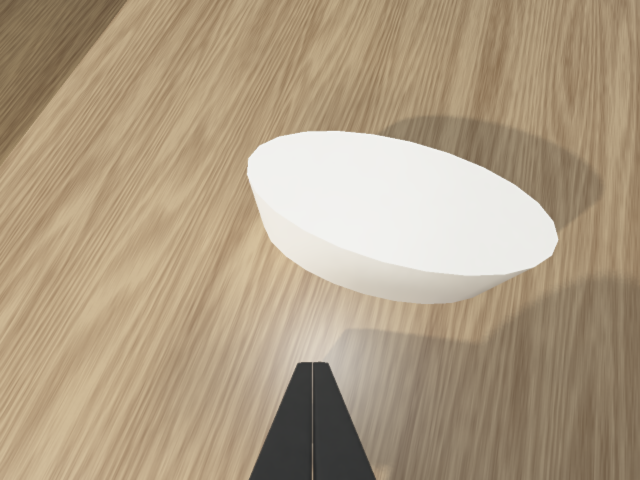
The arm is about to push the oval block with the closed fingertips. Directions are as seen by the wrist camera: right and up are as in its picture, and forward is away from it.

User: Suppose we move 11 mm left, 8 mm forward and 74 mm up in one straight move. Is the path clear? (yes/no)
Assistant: no

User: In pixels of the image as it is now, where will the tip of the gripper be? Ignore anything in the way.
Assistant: [281, 147]

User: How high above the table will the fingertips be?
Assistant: 28 mm

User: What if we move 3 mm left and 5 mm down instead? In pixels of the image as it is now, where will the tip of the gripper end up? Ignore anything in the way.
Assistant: [303, 384]

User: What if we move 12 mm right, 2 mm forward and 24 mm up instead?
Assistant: [349, 293]

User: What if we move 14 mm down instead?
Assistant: [312, 411]
